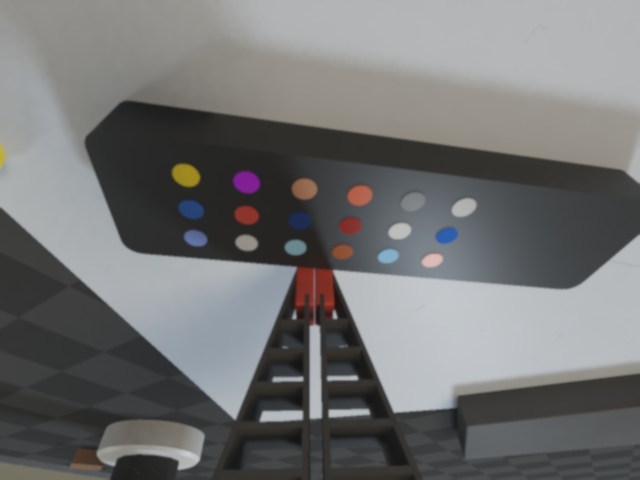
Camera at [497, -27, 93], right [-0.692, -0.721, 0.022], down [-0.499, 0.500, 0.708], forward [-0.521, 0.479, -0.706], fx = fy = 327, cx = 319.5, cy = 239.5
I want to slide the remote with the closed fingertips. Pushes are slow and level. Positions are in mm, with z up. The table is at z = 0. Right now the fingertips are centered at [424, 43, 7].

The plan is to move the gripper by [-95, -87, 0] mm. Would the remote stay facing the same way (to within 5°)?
Yes.

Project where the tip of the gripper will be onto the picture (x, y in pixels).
[612, 273]
